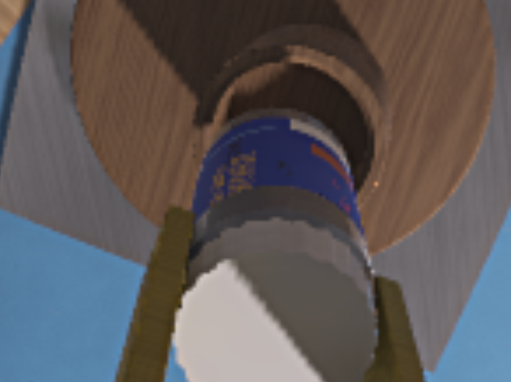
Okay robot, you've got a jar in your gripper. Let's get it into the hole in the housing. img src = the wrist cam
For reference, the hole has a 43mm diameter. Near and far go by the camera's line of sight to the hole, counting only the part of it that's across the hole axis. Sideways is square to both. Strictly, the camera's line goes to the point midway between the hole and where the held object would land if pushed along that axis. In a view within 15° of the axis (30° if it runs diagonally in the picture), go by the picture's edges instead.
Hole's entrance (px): (287, 142)
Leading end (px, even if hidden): (274, 176)
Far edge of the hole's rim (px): (250, 205)
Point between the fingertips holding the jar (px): (271, 282)
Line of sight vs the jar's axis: 22°
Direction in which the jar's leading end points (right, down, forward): [0.00, -0.37, 0.93]
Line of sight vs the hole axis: 19°

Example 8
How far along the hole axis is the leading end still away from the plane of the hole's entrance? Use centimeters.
Unclear from this far: about 0.00 to 1.90 cm. A closer look would help.
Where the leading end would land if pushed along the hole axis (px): (284, 158)
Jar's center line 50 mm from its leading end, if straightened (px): (229, 255)
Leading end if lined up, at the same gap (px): (277, 158)

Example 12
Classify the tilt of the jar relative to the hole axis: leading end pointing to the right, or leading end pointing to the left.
Left

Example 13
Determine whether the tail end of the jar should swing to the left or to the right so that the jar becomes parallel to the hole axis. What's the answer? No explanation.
Left

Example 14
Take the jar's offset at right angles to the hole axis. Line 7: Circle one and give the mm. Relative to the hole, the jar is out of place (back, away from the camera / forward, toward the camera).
Back, away from the camera, 4.6 mm

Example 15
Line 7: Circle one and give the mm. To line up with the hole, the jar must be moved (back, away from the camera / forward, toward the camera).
Forward, toward the camera, 4.6 mm

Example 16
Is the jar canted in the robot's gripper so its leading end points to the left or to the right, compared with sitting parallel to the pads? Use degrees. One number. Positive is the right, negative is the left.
0
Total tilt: 11°
